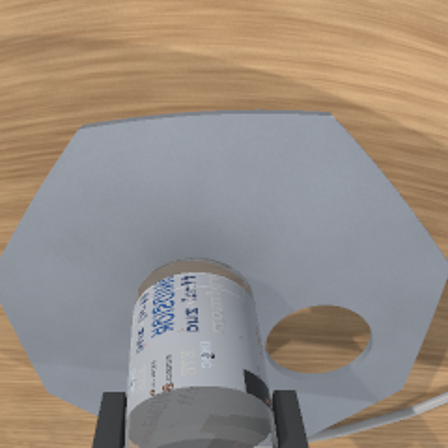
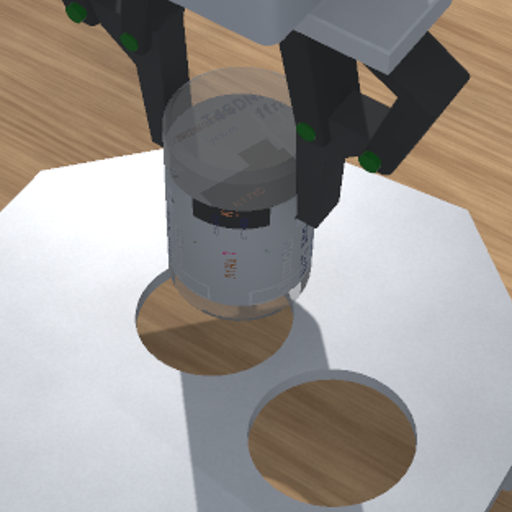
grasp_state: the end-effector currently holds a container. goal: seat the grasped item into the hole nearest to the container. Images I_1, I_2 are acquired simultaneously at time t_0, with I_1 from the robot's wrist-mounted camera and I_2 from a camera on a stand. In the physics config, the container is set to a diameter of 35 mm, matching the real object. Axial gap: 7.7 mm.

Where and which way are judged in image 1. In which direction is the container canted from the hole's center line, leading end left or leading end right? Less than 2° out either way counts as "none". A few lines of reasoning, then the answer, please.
Leading end at [193, 300]
30 mm back along its center line: [197, 381]
If it were straight, that would be at [187, 377]
The difference has a component of 11.1 px right
At about 3.97 px/mm, that's 11.1 / 3.97 = 2.8 mm
Its tail end leans asin(2.8 / 30) = 5° that way, so its leading end points left
So: Left
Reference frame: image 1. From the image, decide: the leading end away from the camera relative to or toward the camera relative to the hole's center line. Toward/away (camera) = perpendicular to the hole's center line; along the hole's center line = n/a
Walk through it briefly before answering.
Image 1: leading end at [193, 300], hole at [194, 309]
Image 2: leading end at [240, 267], hole at [214, 313]
Let g be the gap along the axis, d the offset away from image 1's camera, and s the offset to the right in image 1
s ≈ -0.4 mm
In image 1 it looks -2.9 mm out along the axis: 0.66 g + 0.75 d = -2.9
In image 2 it looks 11.0 mm out along the axis: 0.65 g - 0.55 d - 0.52 s = 11.0
Solving: g = 7.6 mm, d = -10.6 mm
So: Toward
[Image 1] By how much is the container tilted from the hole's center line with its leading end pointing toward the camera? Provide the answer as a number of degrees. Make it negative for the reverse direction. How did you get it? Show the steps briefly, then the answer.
If it were straight, the container would be seen about 40° from end-on
It's seen about 43° from end-on
Its tail end leans 43 - 40 = 3° away from the camera, so its leading end points toward the camera
So: 3
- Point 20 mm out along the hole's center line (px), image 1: [190, 354]
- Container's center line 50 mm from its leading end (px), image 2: [242, 132]
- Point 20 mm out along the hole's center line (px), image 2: [211, 259]
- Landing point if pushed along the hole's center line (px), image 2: [240, 288]
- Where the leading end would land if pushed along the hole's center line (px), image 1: [195, 284]
